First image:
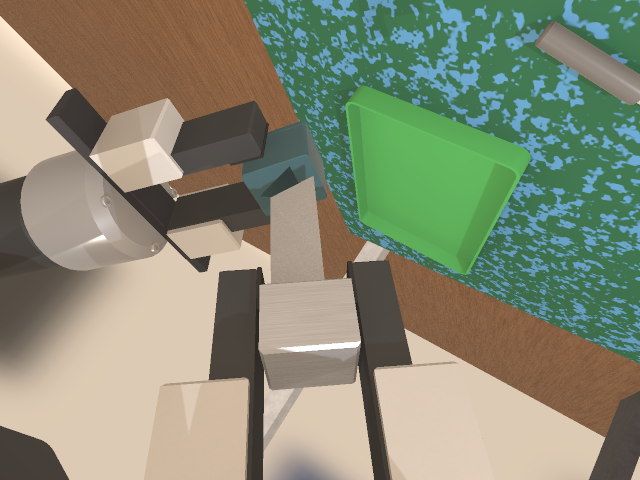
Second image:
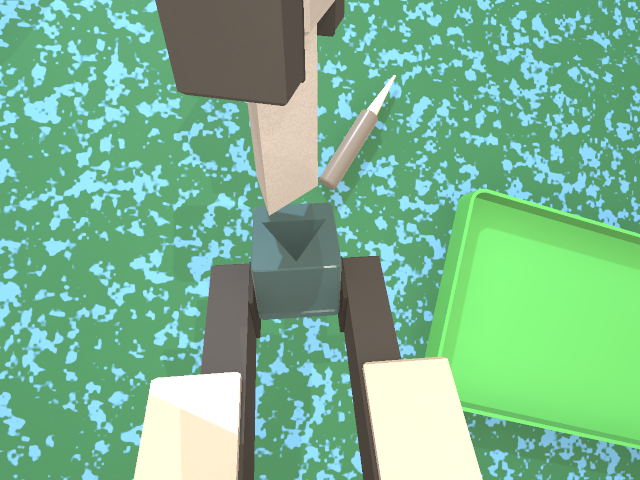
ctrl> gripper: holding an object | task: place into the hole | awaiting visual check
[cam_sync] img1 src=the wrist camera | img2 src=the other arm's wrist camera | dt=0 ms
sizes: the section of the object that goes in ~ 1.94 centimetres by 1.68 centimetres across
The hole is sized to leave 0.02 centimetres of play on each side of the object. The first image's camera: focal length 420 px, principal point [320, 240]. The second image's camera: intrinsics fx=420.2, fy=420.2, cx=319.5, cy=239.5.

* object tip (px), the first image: [299, 195]
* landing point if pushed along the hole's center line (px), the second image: [283, 219]
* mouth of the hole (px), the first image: [285, 187]
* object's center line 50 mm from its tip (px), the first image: [307, 308]
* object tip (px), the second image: [281, 191]
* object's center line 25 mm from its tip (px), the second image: [275, 113]

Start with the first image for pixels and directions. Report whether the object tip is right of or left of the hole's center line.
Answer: right
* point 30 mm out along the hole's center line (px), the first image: [287, 244]
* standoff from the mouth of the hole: 10.7 mm
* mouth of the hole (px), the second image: [294, 233]

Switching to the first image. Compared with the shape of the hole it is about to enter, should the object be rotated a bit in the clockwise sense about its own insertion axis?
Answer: No

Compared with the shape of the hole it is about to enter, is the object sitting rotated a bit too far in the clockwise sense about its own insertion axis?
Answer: Yes

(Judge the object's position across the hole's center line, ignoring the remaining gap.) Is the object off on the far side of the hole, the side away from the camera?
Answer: No

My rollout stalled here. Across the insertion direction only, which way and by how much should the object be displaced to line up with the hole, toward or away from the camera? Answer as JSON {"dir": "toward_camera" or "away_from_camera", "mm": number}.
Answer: {"dir": "away_from_camera", "mm": 5.4}
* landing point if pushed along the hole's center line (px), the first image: [298, 177]

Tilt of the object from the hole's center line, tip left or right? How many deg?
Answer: 0 degrees
